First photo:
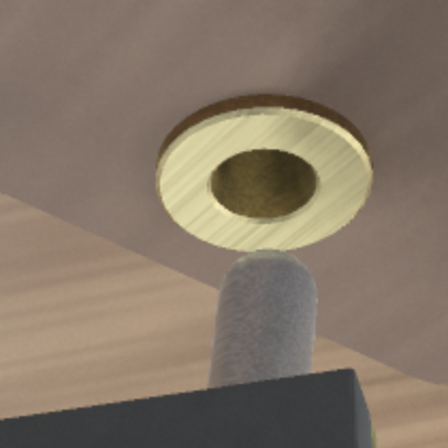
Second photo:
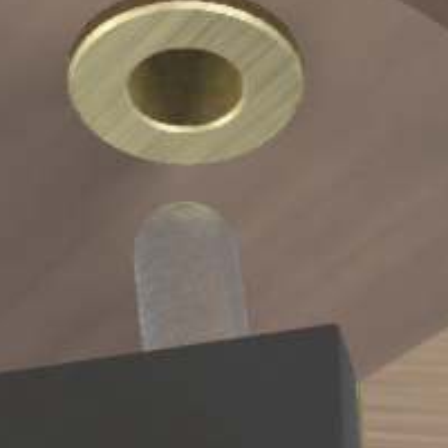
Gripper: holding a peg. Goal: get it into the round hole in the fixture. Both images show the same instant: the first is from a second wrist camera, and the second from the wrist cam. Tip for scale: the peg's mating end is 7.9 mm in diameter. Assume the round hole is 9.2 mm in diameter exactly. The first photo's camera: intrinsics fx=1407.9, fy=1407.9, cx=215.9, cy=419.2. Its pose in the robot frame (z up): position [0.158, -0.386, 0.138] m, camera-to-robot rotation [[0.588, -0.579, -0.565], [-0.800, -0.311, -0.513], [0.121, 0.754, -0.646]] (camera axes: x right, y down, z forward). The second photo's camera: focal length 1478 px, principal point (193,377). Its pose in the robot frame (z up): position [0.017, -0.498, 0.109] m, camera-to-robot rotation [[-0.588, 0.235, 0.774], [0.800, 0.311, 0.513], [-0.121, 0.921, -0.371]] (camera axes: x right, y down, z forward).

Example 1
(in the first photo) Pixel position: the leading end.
(272,259)
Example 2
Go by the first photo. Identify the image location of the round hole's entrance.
(263,187)
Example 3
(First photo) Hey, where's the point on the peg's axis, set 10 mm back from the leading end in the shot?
(261,363)
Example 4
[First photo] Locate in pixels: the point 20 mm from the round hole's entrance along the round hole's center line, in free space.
(268,382)
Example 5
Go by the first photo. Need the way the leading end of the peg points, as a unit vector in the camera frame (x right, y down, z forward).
[0.11, -0.86, 0.50]
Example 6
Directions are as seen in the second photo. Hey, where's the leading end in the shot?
(179,214)
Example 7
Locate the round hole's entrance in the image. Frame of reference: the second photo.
(185,91)
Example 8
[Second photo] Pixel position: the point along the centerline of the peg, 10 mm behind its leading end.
(193,320)
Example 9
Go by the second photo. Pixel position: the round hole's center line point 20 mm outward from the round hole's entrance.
(184,300)
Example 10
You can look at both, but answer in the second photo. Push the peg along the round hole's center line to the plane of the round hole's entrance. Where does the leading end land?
(180,115)
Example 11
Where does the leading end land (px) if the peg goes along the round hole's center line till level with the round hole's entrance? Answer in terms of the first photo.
(269,165)
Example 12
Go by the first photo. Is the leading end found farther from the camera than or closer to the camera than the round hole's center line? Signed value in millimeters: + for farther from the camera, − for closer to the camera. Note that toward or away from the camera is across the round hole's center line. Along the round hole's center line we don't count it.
-2.8
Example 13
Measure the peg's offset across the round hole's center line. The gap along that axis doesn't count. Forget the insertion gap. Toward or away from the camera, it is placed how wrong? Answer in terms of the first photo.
Too much toward the camera
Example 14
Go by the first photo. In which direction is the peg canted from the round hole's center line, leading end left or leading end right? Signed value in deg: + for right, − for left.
6
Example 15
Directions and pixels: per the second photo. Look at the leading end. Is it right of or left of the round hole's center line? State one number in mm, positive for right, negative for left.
-0.4
